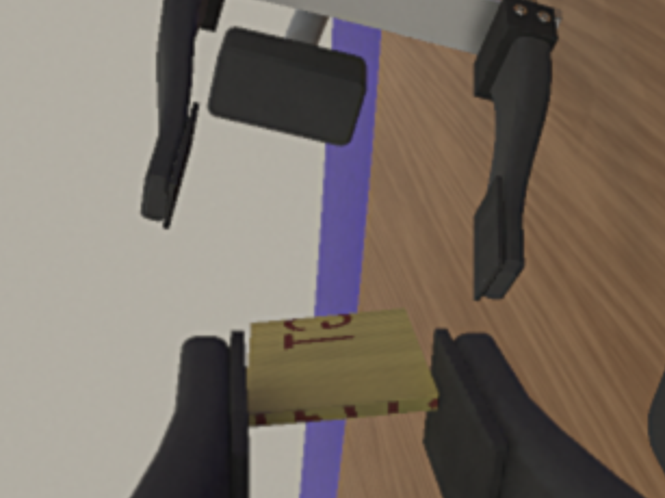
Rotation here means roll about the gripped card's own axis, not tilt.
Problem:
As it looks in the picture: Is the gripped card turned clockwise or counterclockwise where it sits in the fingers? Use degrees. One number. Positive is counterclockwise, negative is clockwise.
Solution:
6
